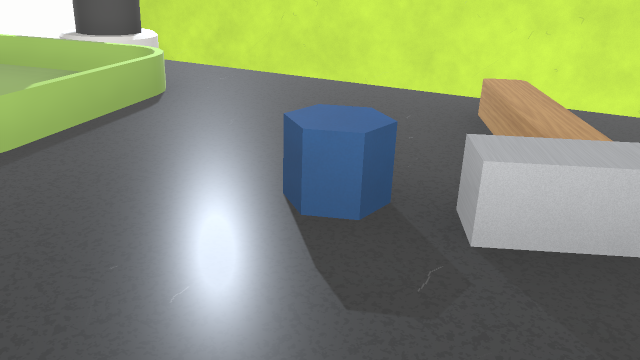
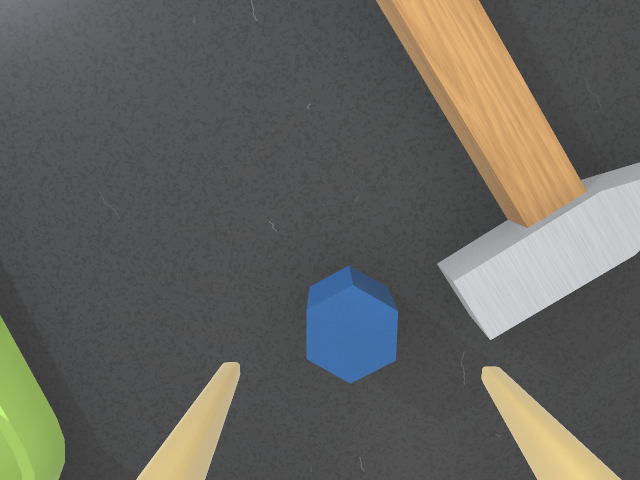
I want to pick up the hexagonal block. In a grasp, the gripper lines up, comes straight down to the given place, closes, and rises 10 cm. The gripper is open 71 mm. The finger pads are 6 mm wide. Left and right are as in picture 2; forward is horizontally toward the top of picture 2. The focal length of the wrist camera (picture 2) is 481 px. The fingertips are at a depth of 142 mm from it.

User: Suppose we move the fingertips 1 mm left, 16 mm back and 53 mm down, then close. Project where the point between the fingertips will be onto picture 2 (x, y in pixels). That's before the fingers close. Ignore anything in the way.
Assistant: (348, 347)

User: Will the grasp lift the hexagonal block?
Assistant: No.

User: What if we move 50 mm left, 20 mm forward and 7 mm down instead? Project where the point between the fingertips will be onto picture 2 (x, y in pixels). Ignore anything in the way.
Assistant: (194, 297)

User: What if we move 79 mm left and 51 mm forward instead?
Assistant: (76, 198)

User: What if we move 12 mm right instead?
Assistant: (402, 372)

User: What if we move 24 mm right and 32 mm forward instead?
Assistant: (447, 265)

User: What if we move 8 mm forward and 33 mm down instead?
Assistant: (354, 309)

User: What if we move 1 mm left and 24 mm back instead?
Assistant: (357, 444)

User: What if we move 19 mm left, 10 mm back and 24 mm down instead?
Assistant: (300, 364)
